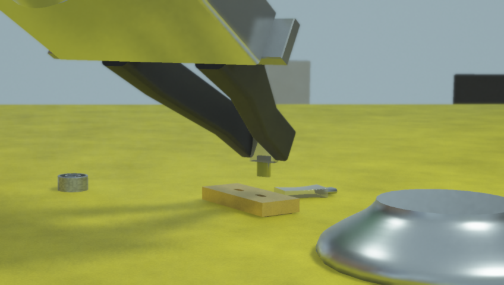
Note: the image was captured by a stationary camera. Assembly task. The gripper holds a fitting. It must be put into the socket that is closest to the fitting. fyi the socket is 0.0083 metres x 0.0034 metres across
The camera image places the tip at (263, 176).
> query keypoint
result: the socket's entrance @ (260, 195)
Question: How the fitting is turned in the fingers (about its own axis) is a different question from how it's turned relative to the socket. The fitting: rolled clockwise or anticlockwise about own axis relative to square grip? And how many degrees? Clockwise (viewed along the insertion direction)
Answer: Unclear from this view: somewhere between 8 deg clockwise and 23 deg anticlockwise. A closer look or another angle would help.
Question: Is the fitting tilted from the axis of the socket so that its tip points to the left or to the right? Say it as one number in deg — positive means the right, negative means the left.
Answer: 0
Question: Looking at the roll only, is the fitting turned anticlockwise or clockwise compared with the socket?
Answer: Anticlockwise
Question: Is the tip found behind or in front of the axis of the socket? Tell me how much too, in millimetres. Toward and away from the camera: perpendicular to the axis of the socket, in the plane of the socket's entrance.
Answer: Unclear from this view: probably between 4 mm in front and 9 mm behind. I'd look again from closer, or from another side.
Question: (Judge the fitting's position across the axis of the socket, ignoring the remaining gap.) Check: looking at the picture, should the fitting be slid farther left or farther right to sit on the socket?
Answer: Farther left
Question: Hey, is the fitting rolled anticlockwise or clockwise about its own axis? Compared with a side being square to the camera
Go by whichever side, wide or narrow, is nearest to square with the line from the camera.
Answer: Clockwise
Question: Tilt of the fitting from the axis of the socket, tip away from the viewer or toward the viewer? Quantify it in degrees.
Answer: 0 deg
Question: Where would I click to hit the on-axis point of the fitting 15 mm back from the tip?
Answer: (264, 148)
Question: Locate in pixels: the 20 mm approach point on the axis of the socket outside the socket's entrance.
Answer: (261, 158)
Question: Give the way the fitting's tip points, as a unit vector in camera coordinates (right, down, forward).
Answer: [-0.01, 0.99, 0.11]
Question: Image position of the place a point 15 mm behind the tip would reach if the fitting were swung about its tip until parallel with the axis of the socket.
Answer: (264, 148)
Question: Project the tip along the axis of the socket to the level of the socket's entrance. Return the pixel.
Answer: (263, 195)
